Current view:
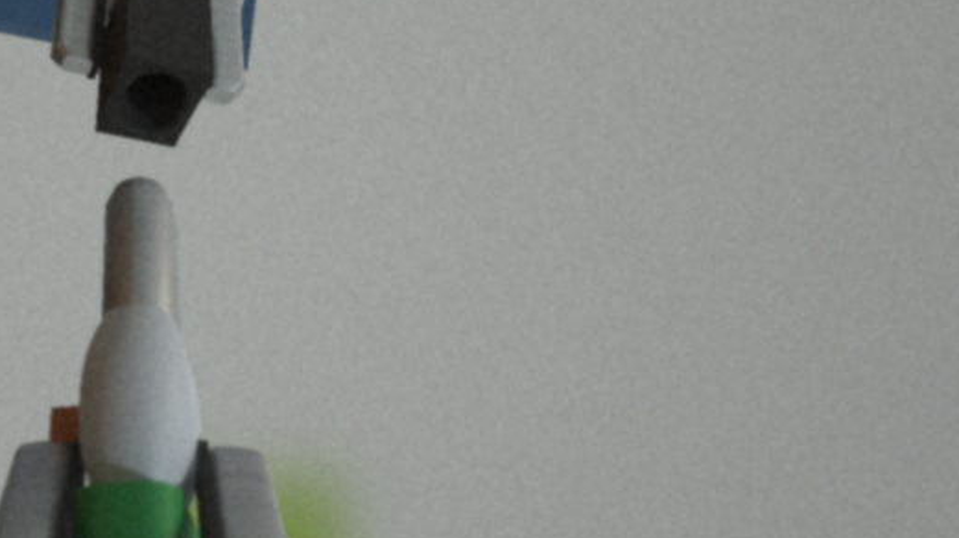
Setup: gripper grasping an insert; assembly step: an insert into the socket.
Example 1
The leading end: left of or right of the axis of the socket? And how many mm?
left, 1.1 mm

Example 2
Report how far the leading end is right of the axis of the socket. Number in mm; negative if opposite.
-1.1

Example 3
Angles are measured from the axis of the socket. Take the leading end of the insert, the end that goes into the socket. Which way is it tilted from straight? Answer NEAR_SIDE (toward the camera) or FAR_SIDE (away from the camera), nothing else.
FAR_SIDE

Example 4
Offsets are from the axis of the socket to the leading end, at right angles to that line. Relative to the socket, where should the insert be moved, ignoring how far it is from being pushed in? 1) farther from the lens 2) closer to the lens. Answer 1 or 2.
1

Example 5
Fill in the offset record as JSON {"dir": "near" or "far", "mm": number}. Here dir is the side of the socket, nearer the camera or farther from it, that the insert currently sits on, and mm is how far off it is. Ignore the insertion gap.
{"dir": "near", "mm": 4.2}

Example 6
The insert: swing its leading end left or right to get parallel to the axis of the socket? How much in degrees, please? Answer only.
right, 1 deg

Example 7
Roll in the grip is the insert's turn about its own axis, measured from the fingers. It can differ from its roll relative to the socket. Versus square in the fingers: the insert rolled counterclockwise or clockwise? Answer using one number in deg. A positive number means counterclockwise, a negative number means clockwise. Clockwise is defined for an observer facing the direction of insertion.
10

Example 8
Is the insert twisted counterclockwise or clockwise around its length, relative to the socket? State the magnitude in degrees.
counterclockwise, 26 deg

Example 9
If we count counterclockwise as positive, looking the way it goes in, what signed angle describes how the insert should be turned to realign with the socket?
-26°

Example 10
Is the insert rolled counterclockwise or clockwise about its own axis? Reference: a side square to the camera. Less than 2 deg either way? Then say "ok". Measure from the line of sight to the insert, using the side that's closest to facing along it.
counterclockwise
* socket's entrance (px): [152, 105]
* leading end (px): [141, 201]
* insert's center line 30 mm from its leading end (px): [142, 430]
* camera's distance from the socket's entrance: 12.2 cm

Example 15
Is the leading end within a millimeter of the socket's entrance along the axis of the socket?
no
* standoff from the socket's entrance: 19.6 mm
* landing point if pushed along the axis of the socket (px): [144, 85]
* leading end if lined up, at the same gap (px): [150, 219]
